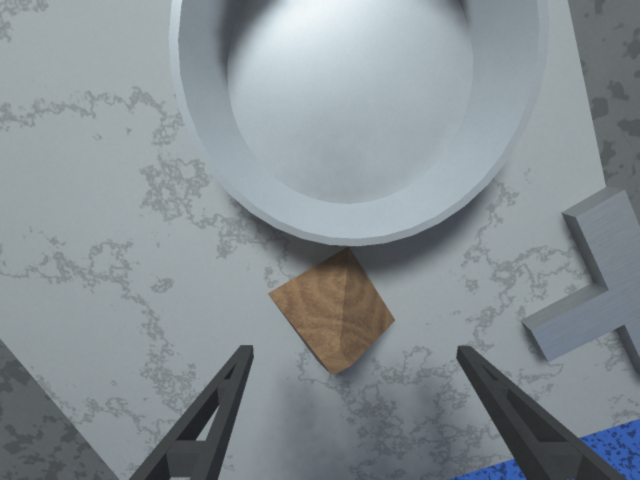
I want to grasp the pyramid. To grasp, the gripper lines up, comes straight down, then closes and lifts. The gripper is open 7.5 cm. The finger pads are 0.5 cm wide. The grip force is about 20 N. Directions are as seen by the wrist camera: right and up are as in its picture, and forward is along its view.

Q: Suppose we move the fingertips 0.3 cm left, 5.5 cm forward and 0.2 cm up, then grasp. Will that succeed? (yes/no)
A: no

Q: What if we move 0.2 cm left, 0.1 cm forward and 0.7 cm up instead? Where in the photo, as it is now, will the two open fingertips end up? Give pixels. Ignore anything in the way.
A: (248, 330) and (449, 331)

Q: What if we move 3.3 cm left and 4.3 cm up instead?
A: (165, 234) and (368, 235)
